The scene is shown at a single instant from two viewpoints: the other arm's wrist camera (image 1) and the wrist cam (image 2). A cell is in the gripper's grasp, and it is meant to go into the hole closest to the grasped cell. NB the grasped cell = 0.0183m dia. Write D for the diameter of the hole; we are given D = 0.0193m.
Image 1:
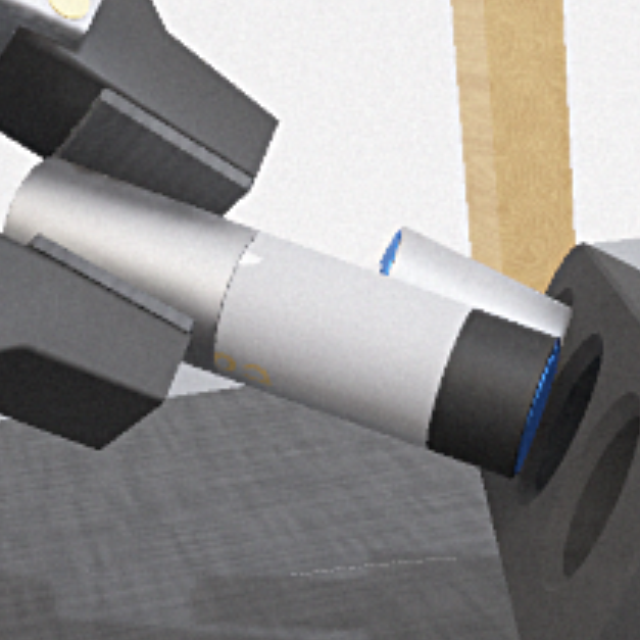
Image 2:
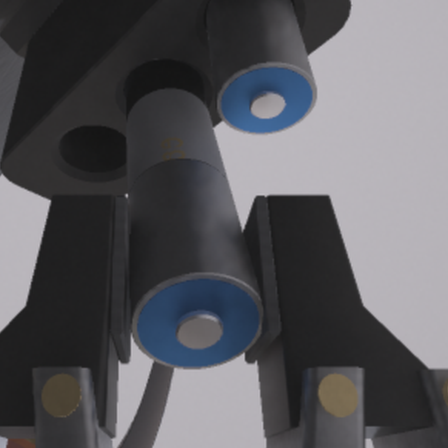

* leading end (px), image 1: [538, 409]
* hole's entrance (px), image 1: [558, 419]
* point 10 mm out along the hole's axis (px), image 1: [485, 385]
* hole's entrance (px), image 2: [164, 95]
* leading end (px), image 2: [165, 102]
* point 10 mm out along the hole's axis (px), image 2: [164, 126]
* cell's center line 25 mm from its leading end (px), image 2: [174, 161]
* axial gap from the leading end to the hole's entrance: 2.7 mm
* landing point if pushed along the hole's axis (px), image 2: [164, 94]
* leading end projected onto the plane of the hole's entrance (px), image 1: [557, 419]
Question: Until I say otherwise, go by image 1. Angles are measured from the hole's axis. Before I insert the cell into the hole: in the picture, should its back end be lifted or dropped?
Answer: Lifted
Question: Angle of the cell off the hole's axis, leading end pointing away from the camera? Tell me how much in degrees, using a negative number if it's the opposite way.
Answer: -16.5
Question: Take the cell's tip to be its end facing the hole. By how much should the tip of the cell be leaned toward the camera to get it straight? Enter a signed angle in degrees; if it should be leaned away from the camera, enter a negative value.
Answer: -16.5°
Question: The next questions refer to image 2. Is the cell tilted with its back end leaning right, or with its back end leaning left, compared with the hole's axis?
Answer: right
